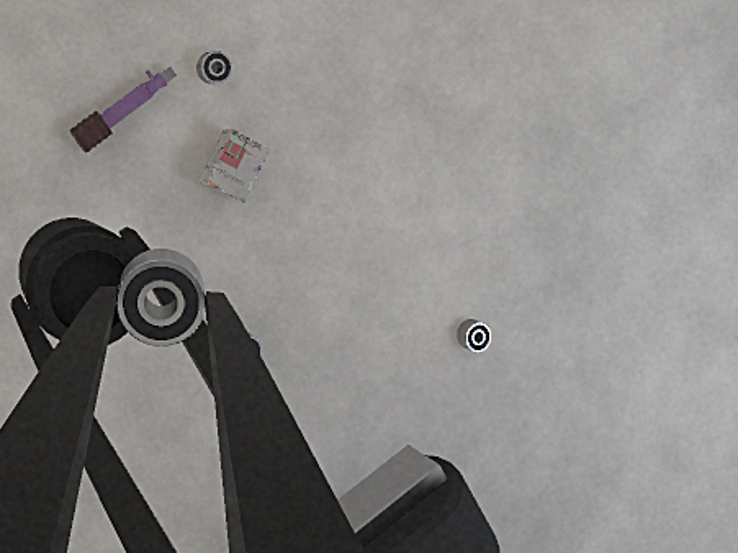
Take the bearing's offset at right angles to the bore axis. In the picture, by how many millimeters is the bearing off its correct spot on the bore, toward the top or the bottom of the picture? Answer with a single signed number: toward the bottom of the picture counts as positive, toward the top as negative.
-2.4 mm
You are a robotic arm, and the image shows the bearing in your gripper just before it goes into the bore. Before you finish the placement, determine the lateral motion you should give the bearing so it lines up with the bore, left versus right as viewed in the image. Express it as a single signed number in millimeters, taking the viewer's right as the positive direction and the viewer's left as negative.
-14.4 mm
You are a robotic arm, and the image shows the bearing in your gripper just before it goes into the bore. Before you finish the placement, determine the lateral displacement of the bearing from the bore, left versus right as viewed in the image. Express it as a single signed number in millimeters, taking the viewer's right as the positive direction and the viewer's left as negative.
+14.4 mm
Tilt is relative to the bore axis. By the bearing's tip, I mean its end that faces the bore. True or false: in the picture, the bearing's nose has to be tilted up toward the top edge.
False
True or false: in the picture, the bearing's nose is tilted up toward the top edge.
True
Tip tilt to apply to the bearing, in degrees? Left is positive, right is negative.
+15°
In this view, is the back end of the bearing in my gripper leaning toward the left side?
Yes
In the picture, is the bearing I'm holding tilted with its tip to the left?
No
